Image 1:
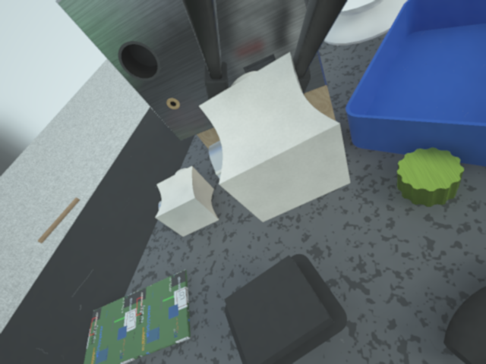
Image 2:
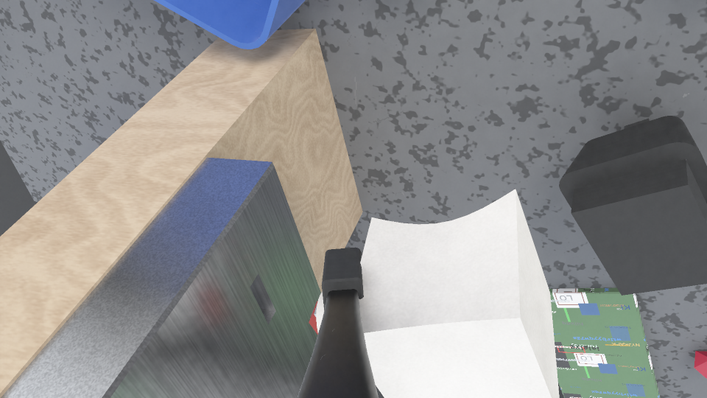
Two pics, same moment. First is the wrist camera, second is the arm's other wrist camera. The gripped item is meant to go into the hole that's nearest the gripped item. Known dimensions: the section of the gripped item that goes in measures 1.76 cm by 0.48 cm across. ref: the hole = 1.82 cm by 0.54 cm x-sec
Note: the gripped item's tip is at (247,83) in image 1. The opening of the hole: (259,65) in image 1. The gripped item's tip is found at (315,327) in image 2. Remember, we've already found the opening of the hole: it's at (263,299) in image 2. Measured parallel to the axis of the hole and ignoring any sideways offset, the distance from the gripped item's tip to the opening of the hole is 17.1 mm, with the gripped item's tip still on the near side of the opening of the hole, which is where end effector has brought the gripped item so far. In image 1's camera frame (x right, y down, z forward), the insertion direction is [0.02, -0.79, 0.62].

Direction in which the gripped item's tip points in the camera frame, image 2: [-0.89, 0.19, 0.41]

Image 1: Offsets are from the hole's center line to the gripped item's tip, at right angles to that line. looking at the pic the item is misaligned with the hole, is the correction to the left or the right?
to the right

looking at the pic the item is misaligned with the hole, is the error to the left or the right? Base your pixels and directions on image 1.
to the left

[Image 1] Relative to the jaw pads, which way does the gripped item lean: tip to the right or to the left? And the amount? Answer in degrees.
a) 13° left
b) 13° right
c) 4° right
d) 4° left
a
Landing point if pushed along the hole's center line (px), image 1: (247,66)

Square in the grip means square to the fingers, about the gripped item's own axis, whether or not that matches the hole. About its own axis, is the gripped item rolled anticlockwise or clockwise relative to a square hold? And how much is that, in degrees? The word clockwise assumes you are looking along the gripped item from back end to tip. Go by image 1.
25° anticlockwise

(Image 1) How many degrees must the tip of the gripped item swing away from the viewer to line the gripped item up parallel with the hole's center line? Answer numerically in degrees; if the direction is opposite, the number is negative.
4

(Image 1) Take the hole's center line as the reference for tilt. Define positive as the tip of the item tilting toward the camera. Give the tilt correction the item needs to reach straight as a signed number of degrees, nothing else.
-4

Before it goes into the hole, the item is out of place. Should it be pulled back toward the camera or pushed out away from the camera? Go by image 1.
Pulled back

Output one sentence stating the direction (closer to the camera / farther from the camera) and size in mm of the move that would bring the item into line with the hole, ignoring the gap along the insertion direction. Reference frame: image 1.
Move it 0.7 mm closer to the camera.
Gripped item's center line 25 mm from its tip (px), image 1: (261,115)

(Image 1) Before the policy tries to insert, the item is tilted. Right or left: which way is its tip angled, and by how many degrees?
Left, 16 degrees

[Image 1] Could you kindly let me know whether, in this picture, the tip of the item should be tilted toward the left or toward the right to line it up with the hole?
The tip should be tilted toward the right.
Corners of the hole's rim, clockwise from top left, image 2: (258,273), (275,311), (268,324), (249,287)
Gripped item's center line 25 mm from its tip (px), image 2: (392,319)
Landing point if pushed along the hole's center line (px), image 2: (267,318)
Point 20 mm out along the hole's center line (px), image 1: (260,85)
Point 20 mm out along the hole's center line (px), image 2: (321,310)
